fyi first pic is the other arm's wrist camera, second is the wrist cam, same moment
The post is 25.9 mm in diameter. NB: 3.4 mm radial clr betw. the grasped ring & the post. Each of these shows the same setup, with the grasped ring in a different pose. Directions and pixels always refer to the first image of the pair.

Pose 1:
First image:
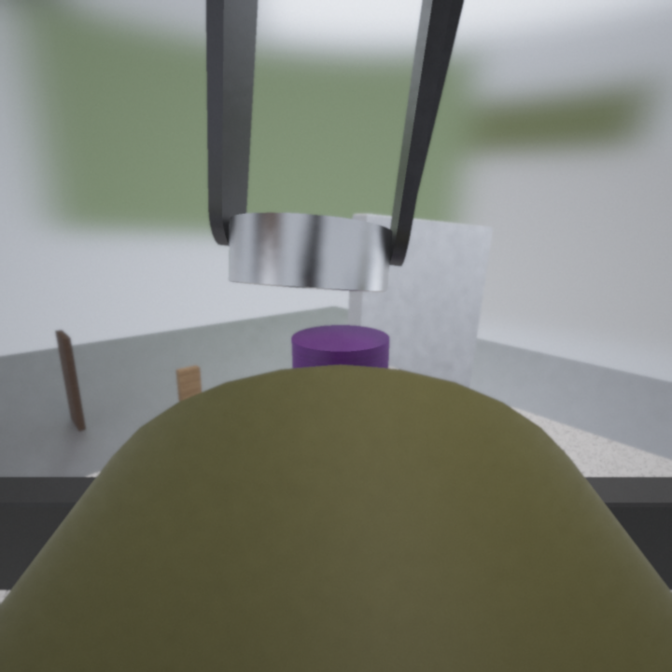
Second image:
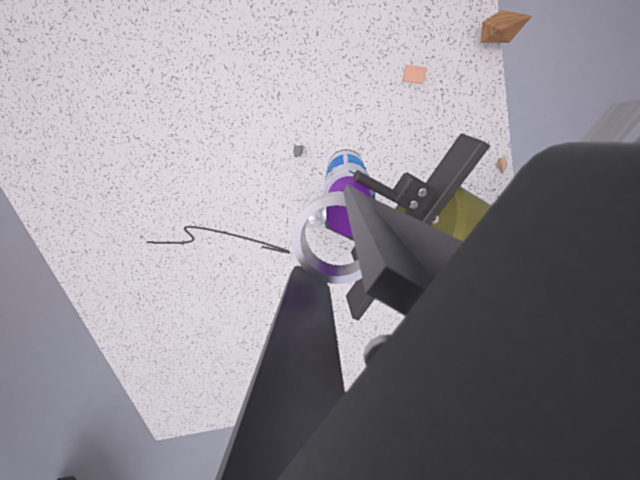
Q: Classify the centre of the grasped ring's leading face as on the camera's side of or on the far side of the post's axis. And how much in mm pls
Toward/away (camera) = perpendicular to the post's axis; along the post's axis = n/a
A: 3 mm to the far side

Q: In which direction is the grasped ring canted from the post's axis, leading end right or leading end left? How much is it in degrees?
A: 4 degrees left

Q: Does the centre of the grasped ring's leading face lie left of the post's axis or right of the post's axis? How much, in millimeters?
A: 8 mm left

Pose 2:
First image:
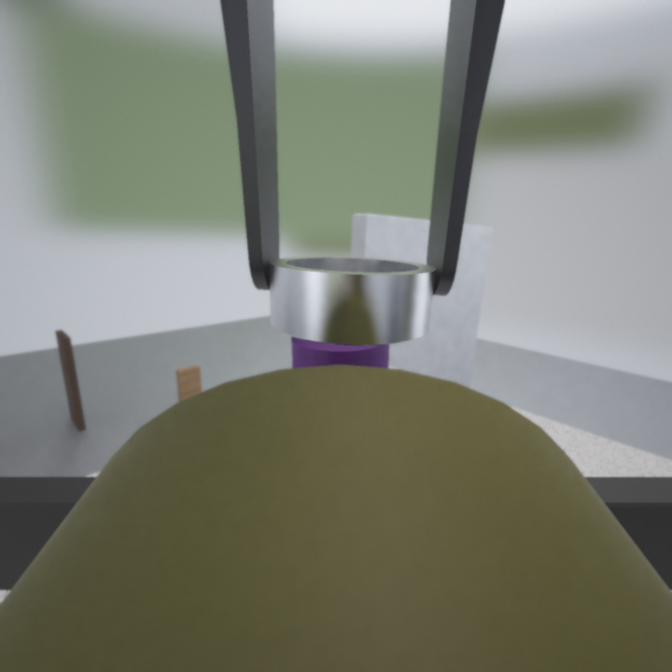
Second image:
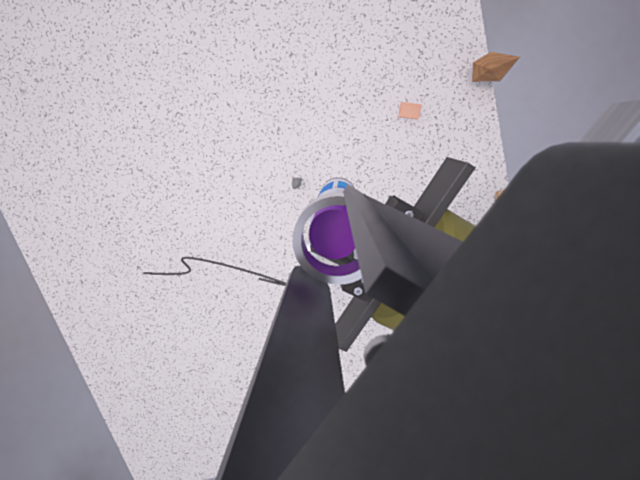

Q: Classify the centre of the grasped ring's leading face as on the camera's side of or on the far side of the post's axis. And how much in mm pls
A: 1 mm to the camera's side

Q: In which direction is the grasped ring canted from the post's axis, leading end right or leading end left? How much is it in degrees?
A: 2 degrees left

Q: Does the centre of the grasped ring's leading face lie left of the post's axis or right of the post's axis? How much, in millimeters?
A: 2 mm right

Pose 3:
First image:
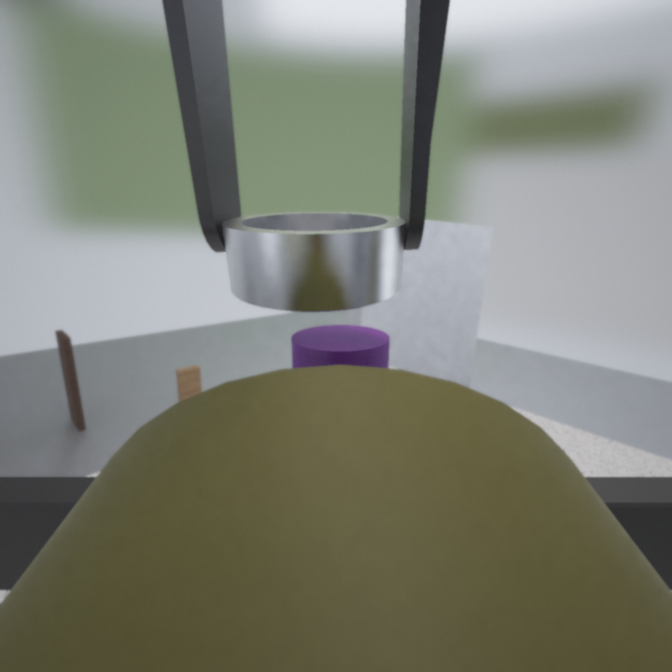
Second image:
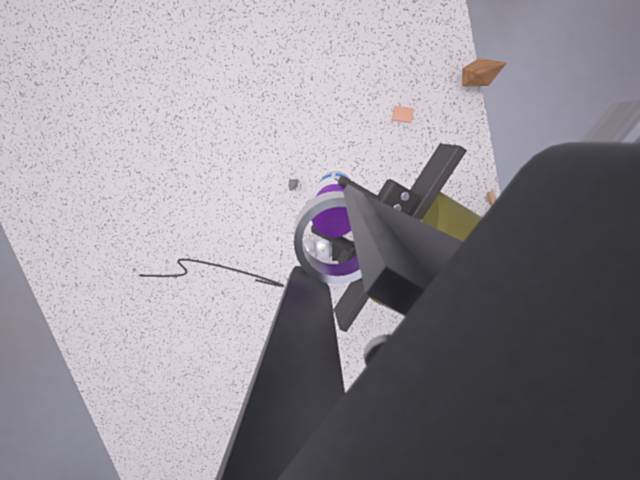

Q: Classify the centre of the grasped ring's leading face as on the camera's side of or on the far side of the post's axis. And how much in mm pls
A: 4 mm to the camera's side

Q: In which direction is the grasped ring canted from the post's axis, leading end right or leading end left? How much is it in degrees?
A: 0 degrees

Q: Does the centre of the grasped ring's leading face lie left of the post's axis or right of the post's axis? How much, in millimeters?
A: 6 mm left

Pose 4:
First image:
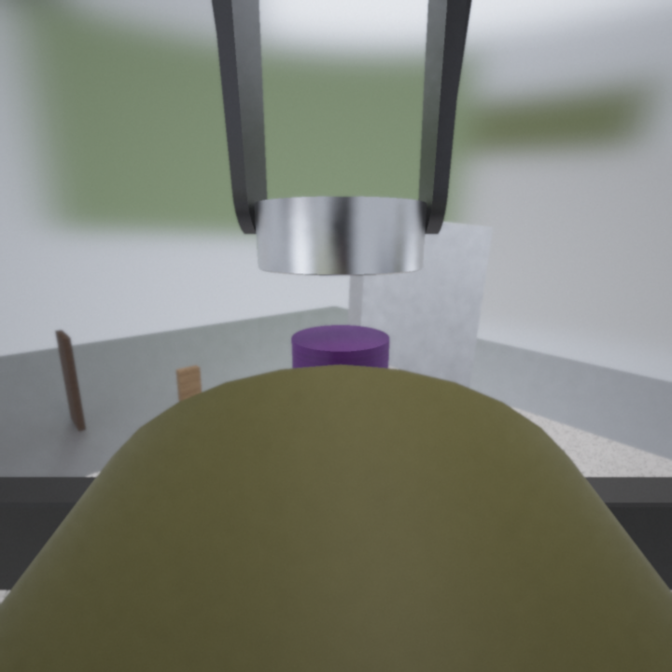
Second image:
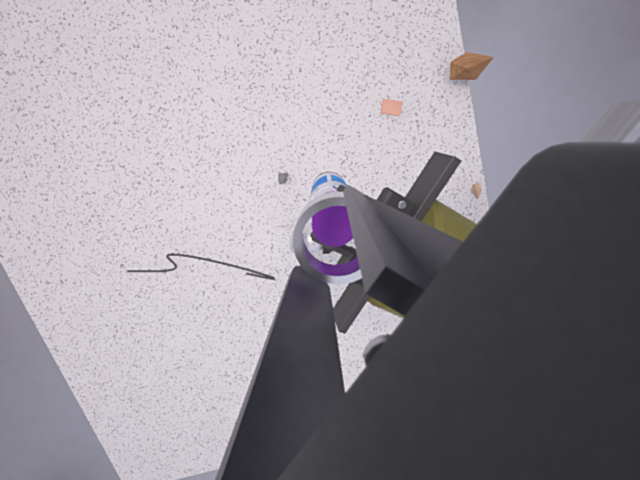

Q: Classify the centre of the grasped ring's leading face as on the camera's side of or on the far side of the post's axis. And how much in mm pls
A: 0 mm

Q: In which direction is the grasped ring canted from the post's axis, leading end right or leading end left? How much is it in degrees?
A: 0 degrees

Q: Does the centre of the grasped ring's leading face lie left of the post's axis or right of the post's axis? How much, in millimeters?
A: 0 mm

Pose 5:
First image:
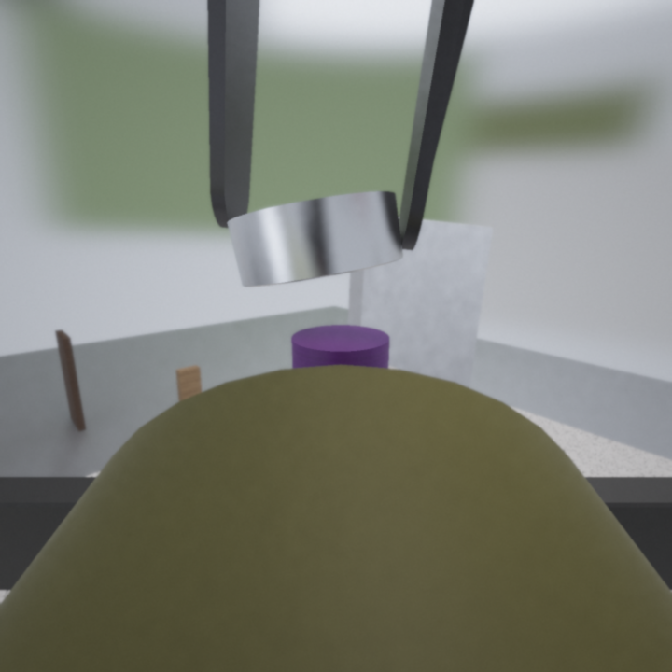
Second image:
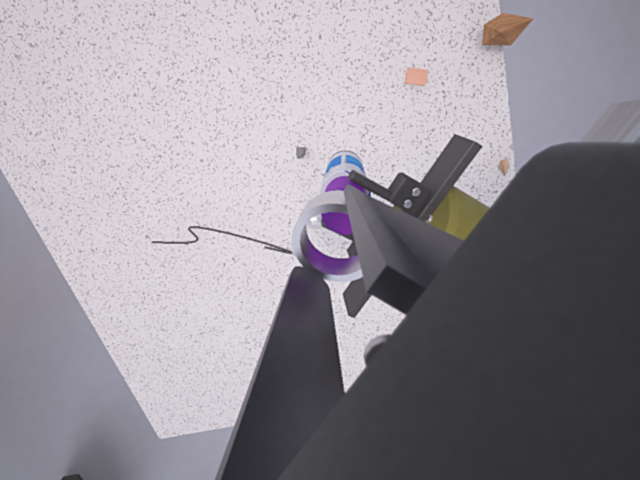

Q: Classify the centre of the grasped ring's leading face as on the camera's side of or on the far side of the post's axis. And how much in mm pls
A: 0 mm

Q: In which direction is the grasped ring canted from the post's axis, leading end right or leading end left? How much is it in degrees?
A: 10 degrees right

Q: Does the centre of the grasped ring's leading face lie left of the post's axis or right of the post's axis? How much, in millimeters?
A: 4 mm left
